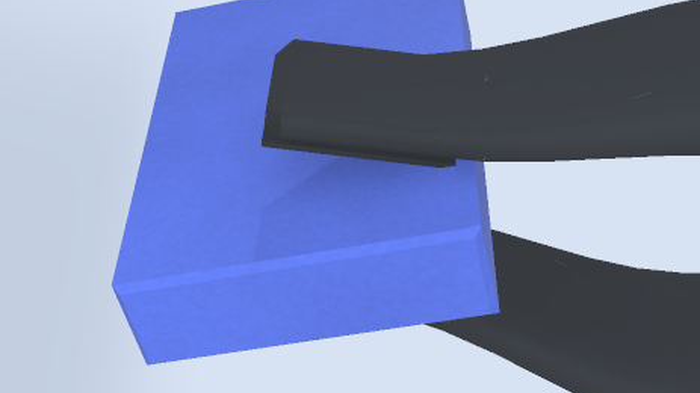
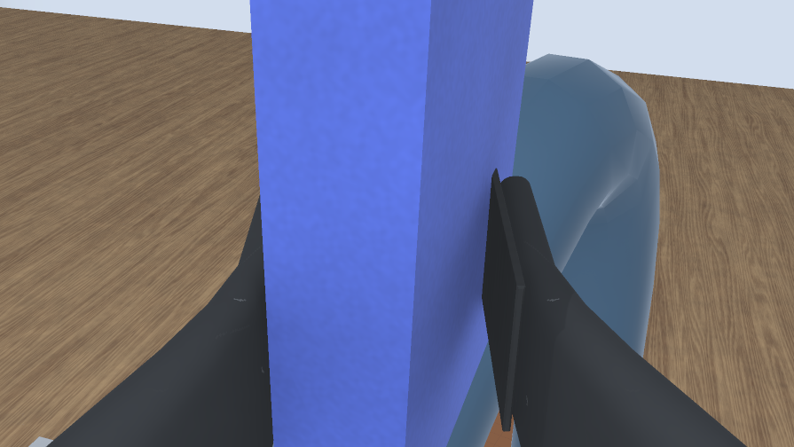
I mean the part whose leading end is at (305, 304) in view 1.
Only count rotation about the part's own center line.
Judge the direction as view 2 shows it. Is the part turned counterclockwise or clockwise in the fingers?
Clockwise
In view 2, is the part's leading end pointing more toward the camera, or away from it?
Away
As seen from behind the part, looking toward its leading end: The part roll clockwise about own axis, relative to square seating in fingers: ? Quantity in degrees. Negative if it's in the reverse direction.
+19
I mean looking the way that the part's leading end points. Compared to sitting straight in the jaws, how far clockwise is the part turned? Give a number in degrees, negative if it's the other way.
+19
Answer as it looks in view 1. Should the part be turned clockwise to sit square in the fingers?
Yes
